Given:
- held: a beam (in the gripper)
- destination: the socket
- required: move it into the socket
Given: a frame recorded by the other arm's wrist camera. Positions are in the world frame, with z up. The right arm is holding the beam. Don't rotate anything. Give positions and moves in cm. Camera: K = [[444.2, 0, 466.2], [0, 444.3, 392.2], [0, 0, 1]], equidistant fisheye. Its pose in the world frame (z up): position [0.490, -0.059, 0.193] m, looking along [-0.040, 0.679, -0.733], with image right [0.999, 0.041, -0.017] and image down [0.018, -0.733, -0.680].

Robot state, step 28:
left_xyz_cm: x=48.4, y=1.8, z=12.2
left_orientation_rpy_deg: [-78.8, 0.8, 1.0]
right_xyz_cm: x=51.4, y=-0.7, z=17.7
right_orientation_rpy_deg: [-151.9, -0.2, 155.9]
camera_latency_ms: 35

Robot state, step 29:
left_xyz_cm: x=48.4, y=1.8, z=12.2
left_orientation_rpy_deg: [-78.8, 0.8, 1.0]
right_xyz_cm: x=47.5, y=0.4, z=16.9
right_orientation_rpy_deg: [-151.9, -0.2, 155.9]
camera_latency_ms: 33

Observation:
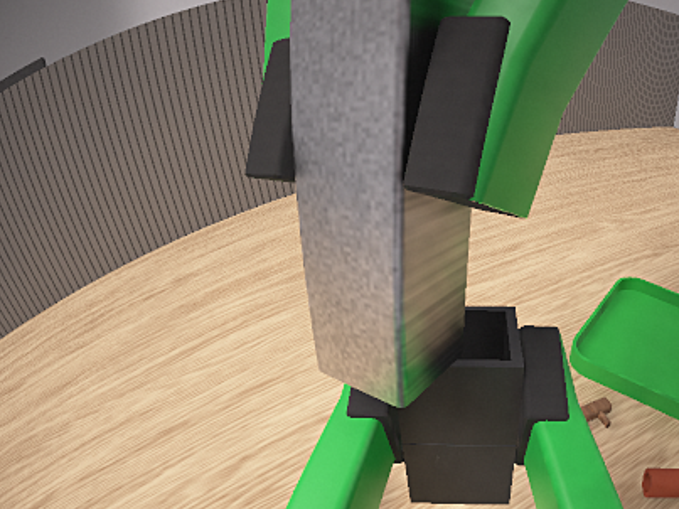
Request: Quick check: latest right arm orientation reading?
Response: [-151.9, -0.2, 155.9]

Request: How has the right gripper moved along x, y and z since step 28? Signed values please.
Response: x=-3.9, y=1.1, z=-0.8

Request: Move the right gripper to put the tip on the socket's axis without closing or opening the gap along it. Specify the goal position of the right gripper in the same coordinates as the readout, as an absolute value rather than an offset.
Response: x=48.7, y=1.9, z=16.6
